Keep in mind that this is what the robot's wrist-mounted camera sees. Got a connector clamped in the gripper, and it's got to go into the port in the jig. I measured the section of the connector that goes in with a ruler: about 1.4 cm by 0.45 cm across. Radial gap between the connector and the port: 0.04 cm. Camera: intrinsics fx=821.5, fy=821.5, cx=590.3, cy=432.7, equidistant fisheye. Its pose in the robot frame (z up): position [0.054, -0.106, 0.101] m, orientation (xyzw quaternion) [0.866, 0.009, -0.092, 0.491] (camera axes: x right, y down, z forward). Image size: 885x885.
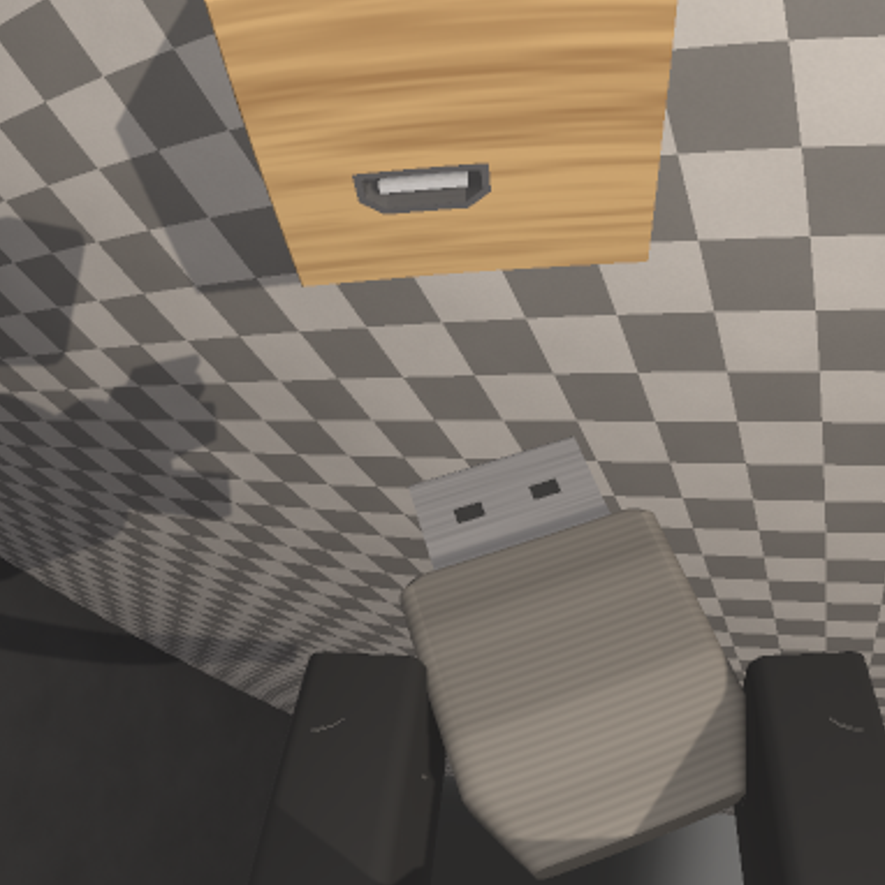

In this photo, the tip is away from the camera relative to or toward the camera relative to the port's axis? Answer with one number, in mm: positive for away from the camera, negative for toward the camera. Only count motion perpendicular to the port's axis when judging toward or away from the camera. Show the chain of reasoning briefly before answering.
Tip at [493, 475], port at [423, 190]
Gap along the axis ≈ 45.2 mm
Pushed straight in, it lands at [484, 126]
Its miss has a component of 64.6 px toward the camera
Scale that way ≈ 6.25 px/mm
Offset = 64.6 / 6.25 = 10.3 mm
Answer: -10.3
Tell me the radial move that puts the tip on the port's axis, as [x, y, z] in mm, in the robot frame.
[-8.9, -8.6, 2.2]
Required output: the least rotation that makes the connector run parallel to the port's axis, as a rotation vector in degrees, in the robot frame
[6, -16, -2]
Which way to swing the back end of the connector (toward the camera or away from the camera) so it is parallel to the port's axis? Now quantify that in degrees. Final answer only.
away, 9°
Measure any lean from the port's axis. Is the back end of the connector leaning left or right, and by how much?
Right, 15°
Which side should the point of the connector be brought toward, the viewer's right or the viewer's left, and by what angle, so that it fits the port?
The viewer's right, 15°
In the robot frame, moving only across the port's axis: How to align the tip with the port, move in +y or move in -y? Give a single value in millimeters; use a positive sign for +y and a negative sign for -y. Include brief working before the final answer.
Move right ≈ -7.1 mm, along [0.94, -0.21, -0.26]
Move away from the camera ≈ 10.3 mm, along [-0.21, -0.98, 0.03]
y: -7.1 × -0.21 + 10.3 × -0.98 = -8.6 mm
Answer: -8.6
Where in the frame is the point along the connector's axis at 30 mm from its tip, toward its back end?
[633, 820]
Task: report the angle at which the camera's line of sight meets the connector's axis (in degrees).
55°
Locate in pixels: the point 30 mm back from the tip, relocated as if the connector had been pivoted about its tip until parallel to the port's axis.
[517, 851]
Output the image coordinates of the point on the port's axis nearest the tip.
[413, 527]
